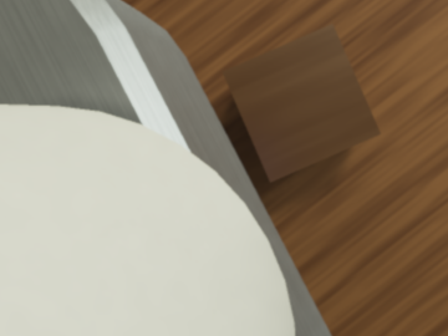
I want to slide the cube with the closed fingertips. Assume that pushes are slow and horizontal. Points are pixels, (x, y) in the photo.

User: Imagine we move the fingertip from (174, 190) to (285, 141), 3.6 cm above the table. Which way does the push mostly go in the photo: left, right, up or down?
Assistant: right

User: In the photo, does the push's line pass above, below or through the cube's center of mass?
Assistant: Below it

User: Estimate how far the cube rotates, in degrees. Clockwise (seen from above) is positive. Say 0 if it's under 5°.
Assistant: -14
